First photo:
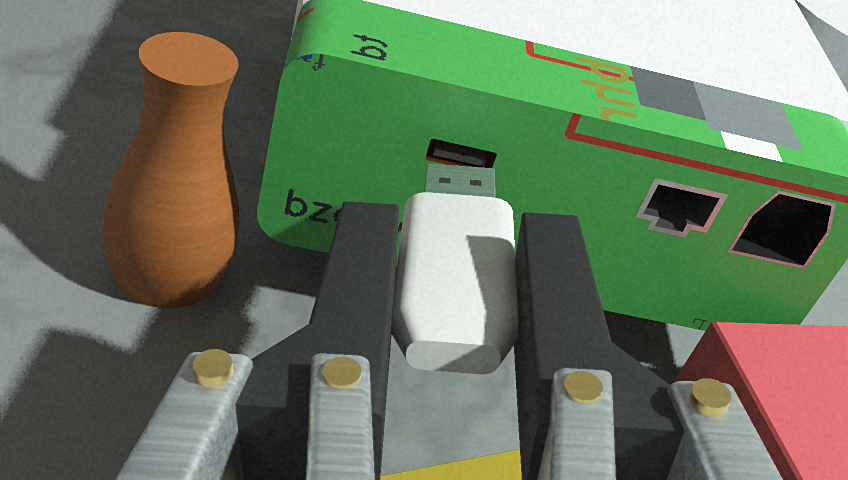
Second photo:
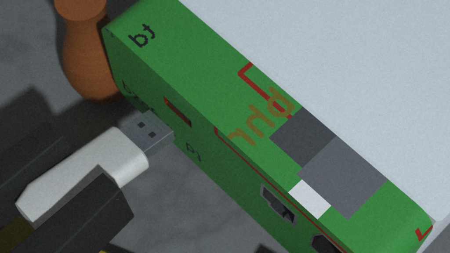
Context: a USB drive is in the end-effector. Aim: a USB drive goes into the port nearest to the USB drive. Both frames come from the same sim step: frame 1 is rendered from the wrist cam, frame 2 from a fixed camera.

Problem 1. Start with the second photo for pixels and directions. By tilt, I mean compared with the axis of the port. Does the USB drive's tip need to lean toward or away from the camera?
It needs to lean toward the camera.
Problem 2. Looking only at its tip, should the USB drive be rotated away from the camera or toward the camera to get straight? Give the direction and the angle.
Toward the camera, 4.5°
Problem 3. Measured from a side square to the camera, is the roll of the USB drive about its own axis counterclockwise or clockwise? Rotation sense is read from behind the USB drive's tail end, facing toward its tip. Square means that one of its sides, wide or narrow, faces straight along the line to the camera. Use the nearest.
counterclockwise
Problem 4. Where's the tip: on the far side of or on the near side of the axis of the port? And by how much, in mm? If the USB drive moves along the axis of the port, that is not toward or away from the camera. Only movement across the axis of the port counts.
0.1 mm to the far side
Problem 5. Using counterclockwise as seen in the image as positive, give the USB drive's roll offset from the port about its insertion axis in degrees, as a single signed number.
11.0
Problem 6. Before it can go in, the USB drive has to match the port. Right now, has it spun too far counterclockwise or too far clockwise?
counterclockwise
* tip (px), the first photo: (459, 176)
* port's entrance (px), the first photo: (460, 156)
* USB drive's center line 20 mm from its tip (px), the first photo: (457, 239)
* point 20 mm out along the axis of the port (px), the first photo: (460, 226)
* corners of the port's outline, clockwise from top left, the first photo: (431, 138), (497, 153), (489, 174), (424, 159)
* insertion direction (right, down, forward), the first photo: [0.03, -0.65, 0.76]
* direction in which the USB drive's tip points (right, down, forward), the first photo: [0.05, -0.56, 0.83]
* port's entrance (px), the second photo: (177, 112)
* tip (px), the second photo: (162, 124)
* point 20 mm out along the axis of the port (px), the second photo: (128, 153)
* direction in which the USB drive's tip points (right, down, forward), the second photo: [0.74, -0.55, 0.39]
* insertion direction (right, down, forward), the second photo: [0.71, -0.63, 0.31]
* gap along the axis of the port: 6.2 mm
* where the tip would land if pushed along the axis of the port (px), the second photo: (177, 111)
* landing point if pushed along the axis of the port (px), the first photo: (459, 156)
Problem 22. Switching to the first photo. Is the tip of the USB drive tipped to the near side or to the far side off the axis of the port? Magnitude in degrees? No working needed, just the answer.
6.5 degrees to the far side
